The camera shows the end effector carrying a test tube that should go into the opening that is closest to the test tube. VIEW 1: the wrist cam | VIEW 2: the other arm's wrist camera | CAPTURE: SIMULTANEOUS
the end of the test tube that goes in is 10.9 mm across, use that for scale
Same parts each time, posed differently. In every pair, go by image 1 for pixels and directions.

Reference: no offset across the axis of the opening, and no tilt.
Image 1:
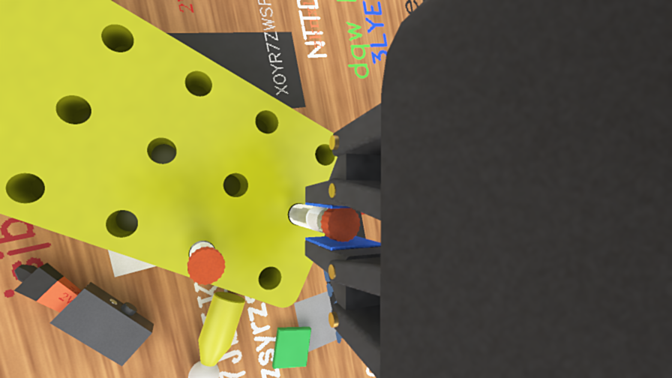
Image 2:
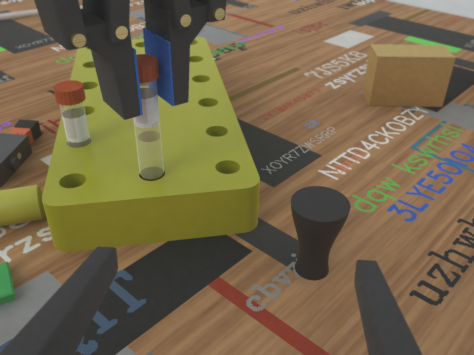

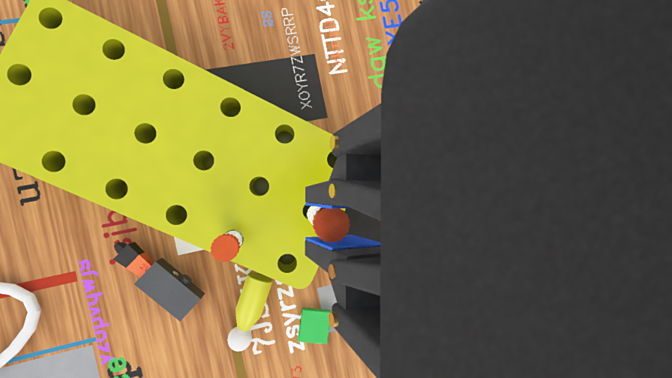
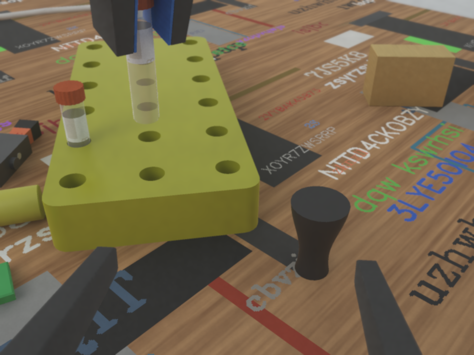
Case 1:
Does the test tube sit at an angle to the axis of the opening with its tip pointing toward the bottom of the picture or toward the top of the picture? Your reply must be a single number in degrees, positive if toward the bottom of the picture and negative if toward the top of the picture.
0.1

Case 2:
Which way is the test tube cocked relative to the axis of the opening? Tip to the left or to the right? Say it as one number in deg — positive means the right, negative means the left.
-0.1

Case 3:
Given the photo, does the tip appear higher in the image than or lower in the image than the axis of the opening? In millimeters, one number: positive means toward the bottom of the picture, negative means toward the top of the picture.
0

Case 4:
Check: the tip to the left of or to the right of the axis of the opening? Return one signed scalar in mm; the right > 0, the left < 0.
0

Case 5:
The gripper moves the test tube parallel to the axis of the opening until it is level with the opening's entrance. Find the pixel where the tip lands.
(312, 210)

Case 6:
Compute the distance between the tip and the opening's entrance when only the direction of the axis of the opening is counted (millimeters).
28 mm

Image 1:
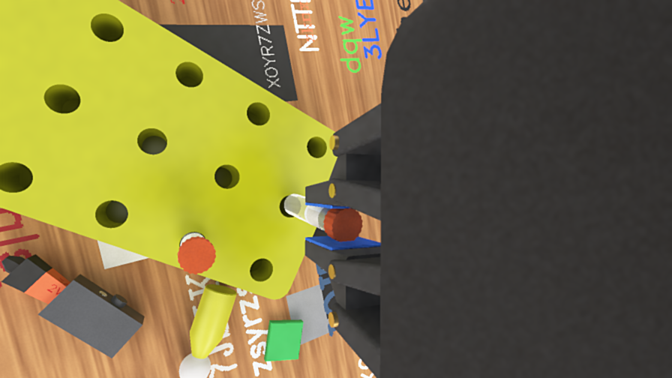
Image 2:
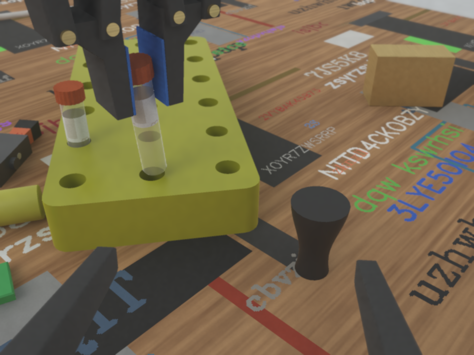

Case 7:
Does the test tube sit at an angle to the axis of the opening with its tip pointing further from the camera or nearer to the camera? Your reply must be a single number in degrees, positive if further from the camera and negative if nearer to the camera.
-4.8

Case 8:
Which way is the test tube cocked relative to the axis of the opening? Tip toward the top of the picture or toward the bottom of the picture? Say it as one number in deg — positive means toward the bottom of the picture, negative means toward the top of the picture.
-5.8

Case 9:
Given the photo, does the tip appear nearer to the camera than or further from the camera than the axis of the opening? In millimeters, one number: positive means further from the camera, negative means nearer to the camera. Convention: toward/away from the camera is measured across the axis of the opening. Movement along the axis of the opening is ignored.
1

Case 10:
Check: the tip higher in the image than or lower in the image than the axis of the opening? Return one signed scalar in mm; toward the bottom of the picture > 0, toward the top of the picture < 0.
-1

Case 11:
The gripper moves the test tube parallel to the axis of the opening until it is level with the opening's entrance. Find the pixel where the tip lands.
(291, 203)

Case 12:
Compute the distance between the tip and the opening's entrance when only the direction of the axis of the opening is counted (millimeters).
3 mm

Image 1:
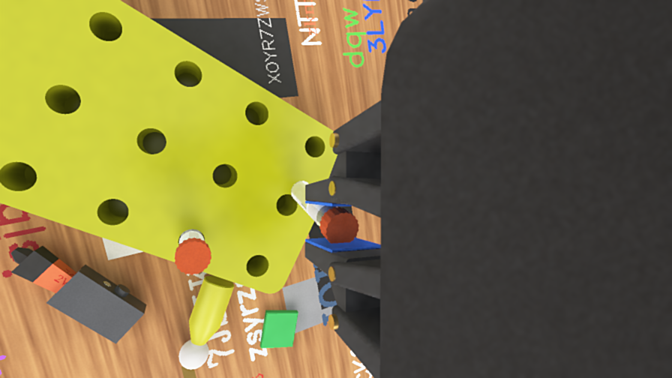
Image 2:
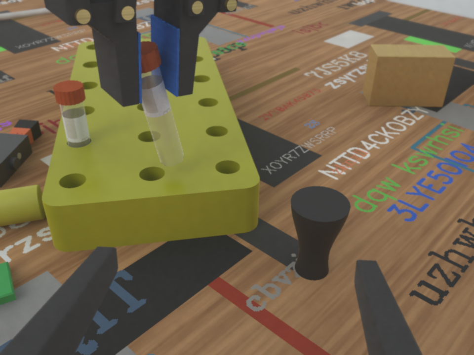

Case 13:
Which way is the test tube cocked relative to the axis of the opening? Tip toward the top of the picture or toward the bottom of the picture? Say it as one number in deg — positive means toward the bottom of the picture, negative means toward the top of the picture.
-10.6

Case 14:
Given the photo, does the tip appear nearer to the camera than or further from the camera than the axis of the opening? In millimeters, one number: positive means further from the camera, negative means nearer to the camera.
2

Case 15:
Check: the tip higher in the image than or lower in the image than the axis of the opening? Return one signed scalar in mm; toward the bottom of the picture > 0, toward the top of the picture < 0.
-9

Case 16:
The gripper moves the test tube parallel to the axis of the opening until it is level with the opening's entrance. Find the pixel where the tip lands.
(296, 189)

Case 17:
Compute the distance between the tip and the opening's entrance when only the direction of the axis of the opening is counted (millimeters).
7 mm
